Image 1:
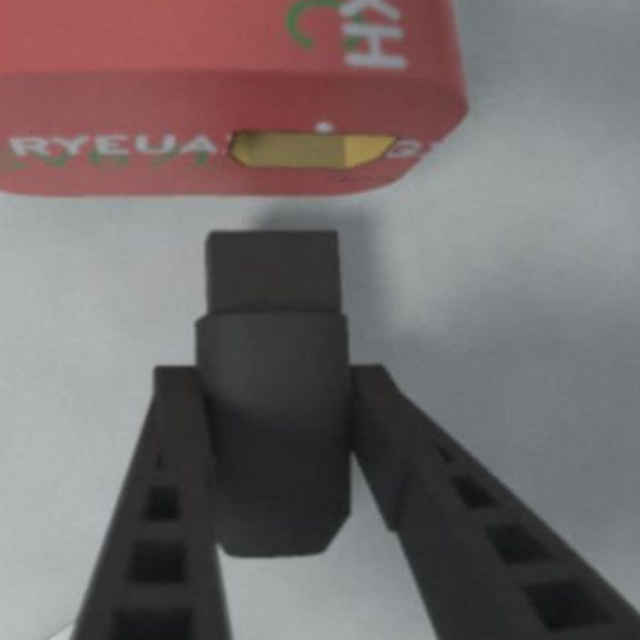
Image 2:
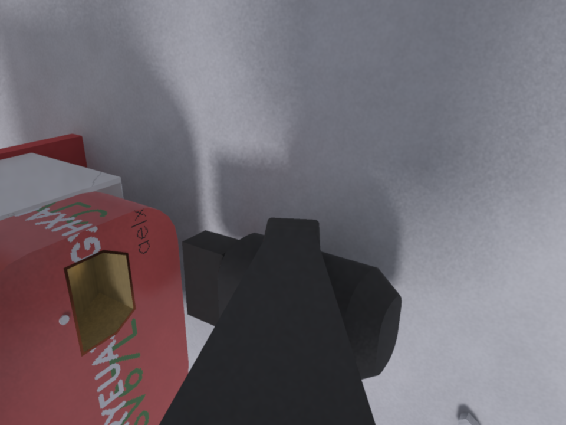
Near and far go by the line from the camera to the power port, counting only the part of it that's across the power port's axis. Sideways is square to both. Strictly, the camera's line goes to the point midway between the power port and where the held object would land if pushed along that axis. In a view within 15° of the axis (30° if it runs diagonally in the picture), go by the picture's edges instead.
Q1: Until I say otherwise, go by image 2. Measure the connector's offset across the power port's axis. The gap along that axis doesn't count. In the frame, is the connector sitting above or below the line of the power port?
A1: Above
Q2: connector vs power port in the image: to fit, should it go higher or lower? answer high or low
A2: low
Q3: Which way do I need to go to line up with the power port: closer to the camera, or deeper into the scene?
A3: Closer to the camera.
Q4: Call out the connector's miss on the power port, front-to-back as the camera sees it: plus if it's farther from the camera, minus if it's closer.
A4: +19.4 mm
